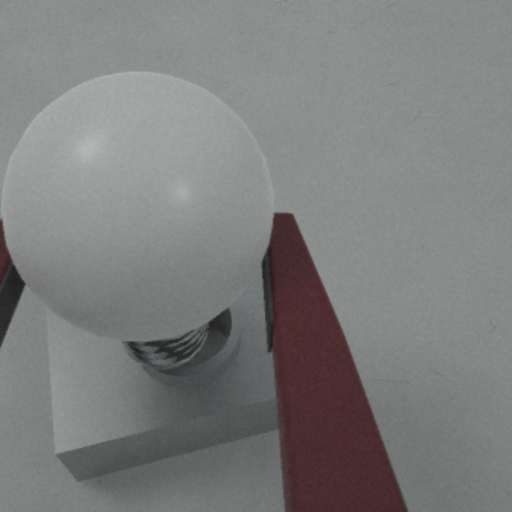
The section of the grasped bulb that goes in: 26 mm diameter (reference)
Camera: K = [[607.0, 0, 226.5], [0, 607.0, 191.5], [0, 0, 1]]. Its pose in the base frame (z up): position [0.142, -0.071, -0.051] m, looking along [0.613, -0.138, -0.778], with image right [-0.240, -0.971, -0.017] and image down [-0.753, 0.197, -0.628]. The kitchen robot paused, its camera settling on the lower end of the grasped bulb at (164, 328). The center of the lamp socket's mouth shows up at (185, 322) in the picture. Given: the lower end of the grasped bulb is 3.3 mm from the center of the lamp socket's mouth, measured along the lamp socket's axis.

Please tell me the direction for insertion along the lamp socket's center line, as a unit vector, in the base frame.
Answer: [0.00, 0.00, -1.00]

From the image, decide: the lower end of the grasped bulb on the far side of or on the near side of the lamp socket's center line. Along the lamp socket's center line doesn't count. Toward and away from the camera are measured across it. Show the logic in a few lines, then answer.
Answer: Lower end at (164, 328), lamp socket at (185, 322)
Gap along the axis ≈ 3.3 mm
Pushed straight in, it lands at (165, 333)
Its miss has a component of 6.5 px to the near side
Scale that way ≈ 3.13 px/mm
Offset = 6.5 / 3.13 = 2.1 mm
So: near side

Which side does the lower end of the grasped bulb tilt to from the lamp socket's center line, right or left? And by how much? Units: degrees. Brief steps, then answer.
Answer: Lower end at (164, 328)
50 mm back along its center line: (146, 229)
If it were straight, that would be at (142, 225)
The difference has a component of 2.9 px right
At about 4.59 px/mm, that's 2.9 / 4.59 = 0.6 mm
Its rear end leans asin(0.6 / 50) = 1° that way, so its lower end points left
So: 1 degree left

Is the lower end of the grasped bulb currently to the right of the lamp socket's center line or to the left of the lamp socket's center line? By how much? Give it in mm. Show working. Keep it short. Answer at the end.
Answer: Lower end at (164, 328), lamp socket at (185, 322)
Gap along the axis ≈ 3.3 mm
Pushed straight in, it lands at (165, 333)
Its miss has a component of 21.5 px left
Scale that way ≈ 3.47 px/mm
Offset = 21.5 / 3.47 = 6.2 mm
So: 6.2 mm left

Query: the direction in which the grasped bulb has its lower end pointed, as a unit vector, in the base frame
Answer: [0.02, 0.01, -1.00]

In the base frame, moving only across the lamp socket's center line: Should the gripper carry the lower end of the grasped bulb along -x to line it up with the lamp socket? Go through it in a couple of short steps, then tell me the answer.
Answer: Move right ≈ 6.2 mm, along [-0.02, -1.00, 0.00]
Move to the far side ≈ 2.1 mm, along [1.00, -0.02, 0.00]
x: 6.2 × -0.02 + 2.1 × 1.0 = 2.0 mm
So: no

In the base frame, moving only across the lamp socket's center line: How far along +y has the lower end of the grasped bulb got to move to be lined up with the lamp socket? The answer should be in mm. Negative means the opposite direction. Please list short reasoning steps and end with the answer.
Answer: Move right ≈ 6.2 mm, along [-0.02, -1.00, 0.00]
Move to the far side ≈ 2.1 mm, along [1.00, -0.02, 0.00]
y: 6.2 × -1.0 + 2.1 × -0.02 = -6.2 mm
So: -6.2

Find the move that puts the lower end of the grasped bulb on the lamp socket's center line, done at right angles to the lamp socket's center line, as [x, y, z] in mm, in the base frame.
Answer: [1.9, -6.3, 0.0]

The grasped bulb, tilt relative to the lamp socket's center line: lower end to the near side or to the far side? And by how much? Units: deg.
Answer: 1 degree to the far side

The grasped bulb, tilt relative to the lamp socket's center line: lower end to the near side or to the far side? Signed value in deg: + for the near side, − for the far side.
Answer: -1

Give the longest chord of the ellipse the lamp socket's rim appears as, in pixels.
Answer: 93

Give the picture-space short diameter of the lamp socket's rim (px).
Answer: 83

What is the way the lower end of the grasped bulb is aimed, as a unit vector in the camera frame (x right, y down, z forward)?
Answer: [0.00, 0.61, 0.79]

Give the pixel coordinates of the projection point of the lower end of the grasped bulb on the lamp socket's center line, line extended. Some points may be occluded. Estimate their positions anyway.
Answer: (184, 317)
